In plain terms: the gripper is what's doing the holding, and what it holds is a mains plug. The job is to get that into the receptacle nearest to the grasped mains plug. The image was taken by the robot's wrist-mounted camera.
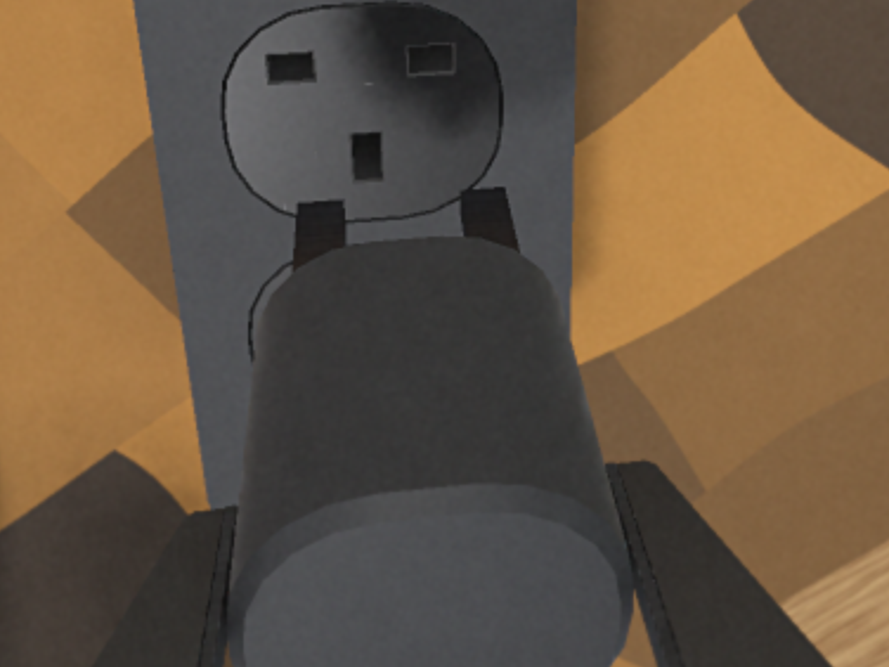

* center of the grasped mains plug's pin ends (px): [405, 262]
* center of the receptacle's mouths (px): [364, 117]
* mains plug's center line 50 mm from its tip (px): [428, 547]
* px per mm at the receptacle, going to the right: 6.2
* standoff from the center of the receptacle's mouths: 30.7 mm
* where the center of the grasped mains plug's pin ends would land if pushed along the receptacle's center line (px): [397, 153]

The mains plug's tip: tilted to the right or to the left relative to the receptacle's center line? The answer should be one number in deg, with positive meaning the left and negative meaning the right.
0

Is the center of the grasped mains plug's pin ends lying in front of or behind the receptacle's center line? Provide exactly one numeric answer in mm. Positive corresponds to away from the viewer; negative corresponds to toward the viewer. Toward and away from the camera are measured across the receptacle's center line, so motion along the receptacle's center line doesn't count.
+7.1
